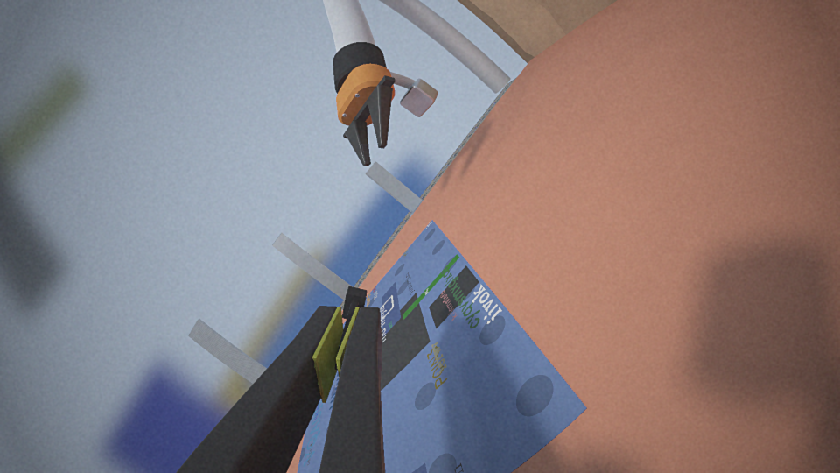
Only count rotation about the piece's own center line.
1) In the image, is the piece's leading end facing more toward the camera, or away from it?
away

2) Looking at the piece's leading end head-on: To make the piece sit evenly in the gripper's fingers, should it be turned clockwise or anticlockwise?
clockwise
